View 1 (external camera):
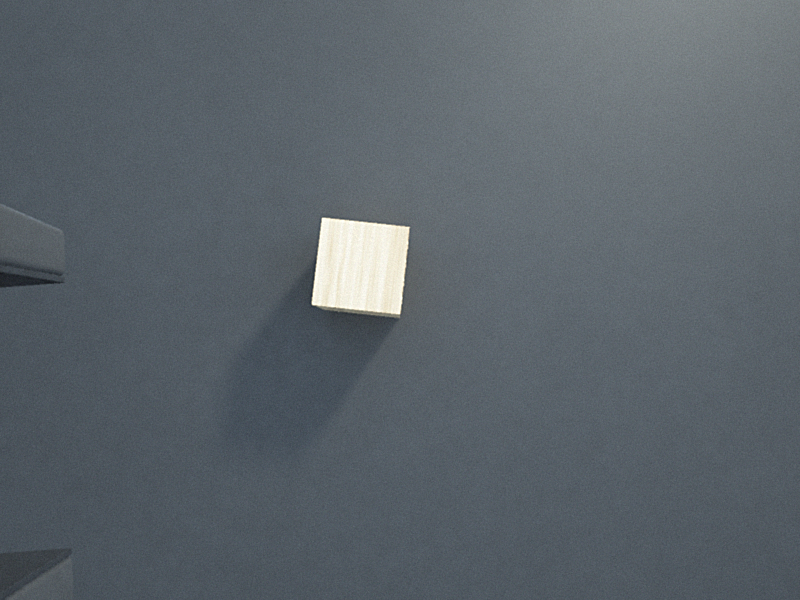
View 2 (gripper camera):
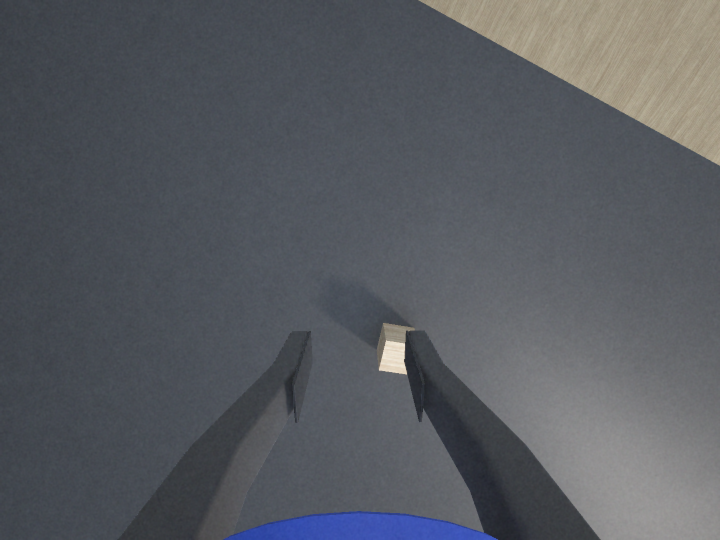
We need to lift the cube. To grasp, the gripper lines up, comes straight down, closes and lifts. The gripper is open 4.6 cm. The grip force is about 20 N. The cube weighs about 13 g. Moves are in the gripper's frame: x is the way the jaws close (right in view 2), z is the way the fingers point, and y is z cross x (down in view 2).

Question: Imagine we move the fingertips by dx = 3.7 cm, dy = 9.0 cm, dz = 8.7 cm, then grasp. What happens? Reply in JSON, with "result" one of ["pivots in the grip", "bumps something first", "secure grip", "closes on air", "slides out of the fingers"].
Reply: {"result": "closes on air"}
